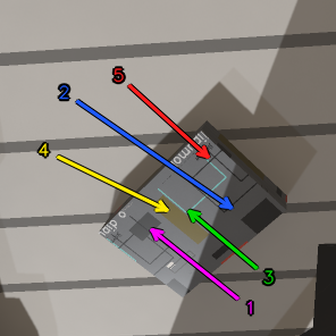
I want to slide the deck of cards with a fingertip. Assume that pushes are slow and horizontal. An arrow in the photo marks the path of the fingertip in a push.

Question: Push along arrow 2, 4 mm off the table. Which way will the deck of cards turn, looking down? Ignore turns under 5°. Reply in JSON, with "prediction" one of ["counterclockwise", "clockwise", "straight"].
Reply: {"prediction": "clockwise"}
